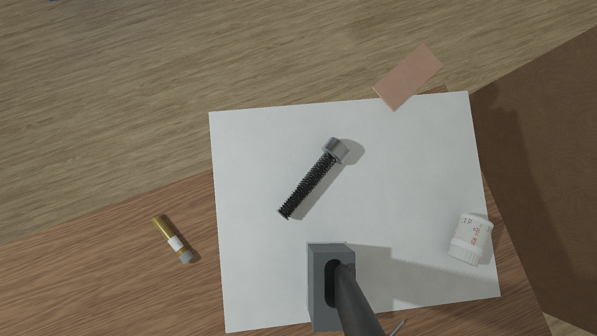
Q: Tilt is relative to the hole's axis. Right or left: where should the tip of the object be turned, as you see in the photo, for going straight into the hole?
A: left
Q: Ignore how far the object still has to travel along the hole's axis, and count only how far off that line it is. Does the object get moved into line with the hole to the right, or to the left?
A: left
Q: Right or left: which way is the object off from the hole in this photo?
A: It's off to the right.
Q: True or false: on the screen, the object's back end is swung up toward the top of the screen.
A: False
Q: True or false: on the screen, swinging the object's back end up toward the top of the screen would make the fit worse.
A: False
